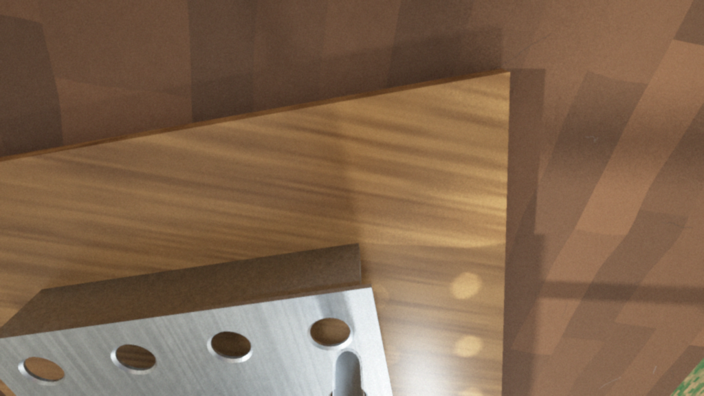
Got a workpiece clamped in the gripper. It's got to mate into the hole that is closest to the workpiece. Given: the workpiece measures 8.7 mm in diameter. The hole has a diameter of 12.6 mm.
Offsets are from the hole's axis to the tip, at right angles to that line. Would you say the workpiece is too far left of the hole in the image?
No
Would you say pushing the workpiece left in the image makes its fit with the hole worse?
No
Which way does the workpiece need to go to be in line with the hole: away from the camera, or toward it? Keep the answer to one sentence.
It needs to go toward the camera.
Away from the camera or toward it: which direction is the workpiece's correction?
Toward the camera.
